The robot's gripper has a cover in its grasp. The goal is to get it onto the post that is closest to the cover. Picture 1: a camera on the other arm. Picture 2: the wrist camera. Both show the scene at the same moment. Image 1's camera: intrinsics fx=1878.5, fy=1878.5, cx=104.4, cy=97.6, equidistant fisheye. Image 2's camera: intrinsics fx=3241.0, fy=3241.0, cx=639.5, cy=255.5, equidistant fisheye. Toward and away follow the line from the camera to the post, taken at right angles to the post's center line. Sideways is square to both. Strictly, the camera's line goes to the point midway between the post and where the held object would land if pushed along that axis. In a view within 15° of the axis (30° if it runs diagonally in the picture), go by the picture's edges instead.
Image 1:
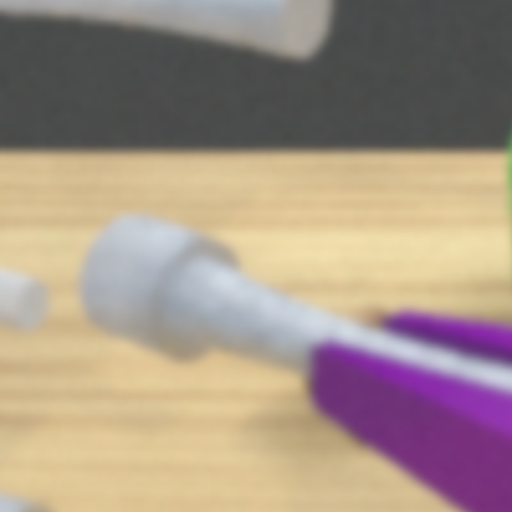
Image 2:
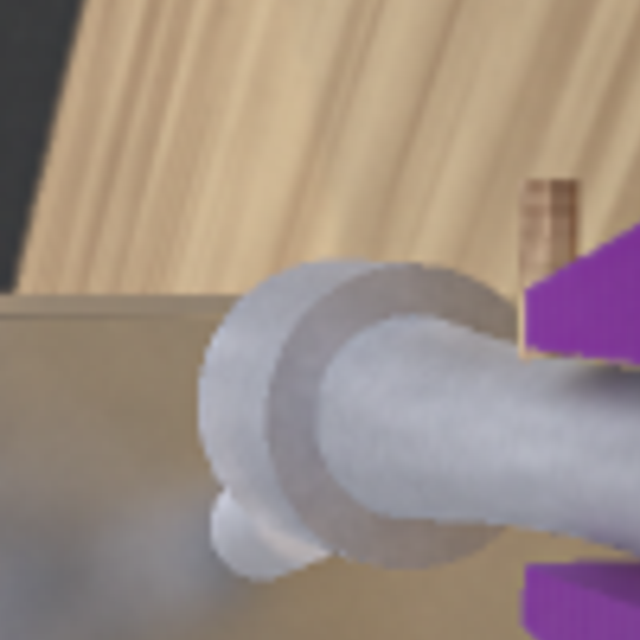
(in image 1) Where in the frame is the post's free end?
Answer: (32, 305)
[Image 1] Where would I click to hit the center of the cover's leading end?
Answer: (126, 274)
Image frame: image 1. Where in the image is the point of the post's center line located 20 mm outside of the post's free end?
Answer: (161, 337)
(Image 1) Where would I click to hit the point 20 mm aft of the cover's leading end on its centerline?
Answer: (238, 316)
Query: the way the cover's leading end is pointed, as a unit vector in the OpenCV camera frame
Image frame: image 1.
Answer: [-0.64, -0.18, 0.75]
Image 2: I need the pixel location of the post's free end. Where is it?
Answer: (369, 474)
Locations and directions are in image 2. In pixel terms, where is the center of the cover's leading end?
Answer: (333, 402)
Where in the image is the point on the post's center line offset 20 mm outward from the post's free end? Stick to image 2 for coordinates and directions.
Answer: (489, 415)
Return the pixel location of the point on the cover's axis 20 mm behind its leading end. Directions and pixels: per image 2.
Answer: (461, 426)
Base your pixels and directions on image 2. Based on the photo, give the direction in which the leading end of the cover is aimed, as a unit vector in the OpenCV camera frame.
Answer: [-0.39, -0.02, 0.92]
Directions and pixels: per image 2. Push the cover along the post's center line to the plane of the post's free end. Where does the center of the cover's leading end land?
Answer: (262, 443)
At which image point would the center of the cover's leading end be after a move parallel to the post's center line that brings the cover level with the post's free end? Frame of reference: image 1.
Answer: (40, 254)
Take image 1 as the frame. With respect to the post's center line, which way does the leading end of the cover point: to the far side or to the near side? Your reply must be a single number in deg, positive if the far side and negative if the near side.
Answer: 12.1
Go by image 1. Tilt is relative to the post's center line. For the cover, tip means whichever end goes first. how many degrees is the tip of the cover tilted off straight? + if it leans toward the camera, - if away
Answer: -12.1°
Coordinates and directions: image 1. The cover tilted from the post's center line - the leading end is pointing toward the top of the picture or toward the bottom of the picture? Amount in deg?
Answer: up, 5.6°
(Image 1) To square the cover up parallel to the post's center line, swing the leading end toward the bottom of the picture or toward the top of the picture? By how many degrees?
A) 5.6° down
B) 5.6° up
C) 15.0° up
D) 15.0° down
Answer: A
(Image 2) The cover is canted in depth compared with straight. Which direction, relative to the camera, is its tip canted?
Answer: Away from the camera
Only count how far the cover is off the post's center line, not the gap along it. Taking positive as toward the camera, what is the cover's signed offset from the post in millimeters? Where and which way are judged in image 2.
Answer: +4.9 mm
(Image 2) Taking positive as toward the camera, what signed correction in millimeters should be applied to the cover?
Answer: -4.9 mm
